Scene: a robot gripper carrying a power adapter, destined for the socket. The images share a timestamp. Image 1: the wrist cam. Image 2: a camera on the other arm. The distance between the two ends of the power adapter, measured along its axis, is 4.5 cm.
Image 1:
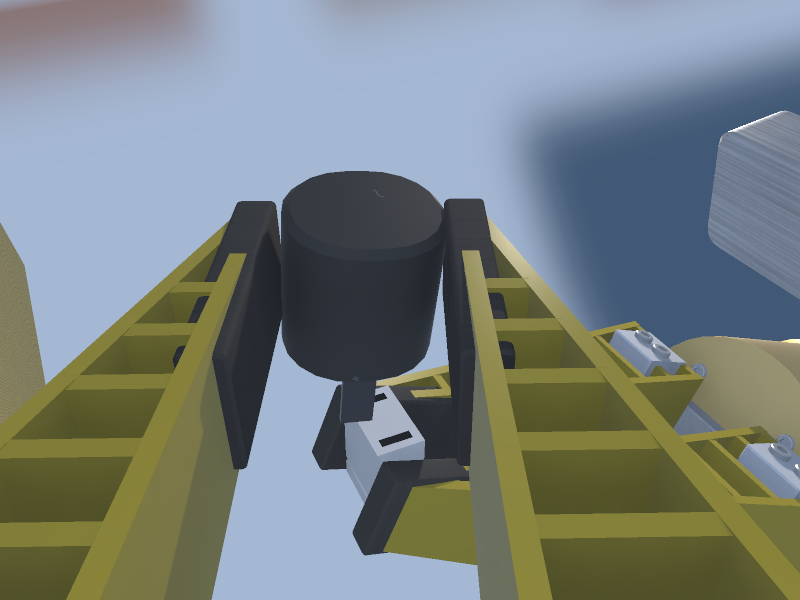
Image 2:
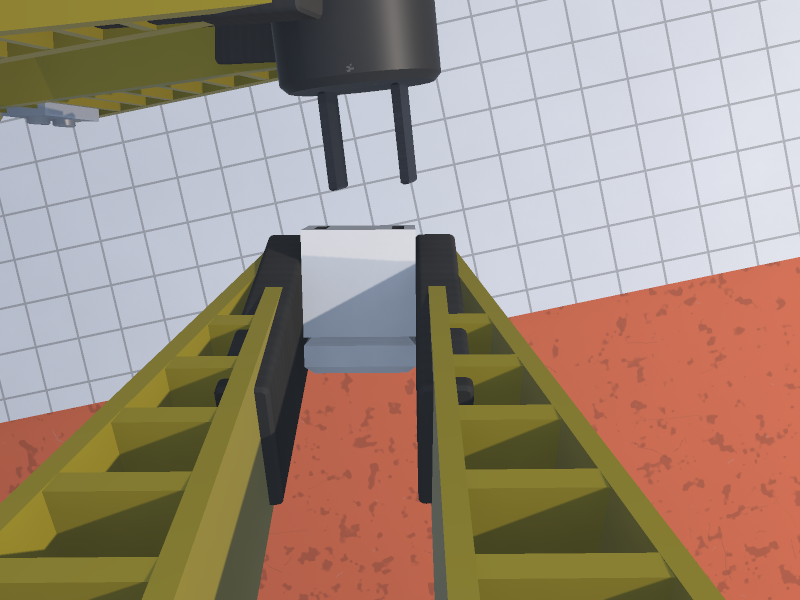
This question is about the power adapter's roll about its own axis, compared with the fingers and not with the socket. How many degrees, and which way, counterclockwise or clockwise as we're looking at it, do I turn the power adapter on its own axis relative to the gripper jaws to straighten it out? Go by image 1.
12 degrees clockwise
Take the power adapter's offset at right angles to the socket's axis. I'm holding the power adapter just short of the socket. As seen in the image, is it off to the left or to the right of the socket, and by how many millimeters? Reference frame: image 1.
To the left, 6.6 mm
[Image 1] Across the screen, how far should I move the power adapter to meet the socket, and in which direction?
6.6 mm to the right
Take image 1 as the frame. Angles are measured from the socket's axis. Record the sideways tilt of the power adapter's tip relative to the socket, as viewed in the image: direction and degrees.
Left, 5°
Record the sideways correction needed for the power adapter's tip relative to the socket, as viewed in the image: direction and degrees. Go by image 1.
Right, 5°
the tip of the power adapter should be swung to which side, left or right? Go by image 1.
right
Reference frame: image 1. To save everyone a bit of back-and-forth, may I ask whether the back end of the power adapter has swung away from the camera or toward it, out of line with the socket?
Toward
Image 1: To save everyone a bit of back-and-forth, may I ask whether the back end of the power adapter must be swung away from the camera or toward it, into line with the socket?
Away
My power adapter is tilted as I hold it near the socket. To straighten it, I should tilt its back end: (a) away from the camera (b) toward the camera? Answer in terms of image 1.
a
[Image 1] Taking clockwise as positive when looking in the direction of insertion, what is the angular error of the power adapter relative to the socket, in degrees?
13°
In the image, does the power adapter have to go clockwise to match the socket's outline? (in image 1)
No.
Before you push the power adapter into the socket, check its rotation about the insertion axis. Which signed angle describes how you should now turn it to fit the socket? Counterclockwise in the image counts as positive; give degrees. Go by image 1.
+13°
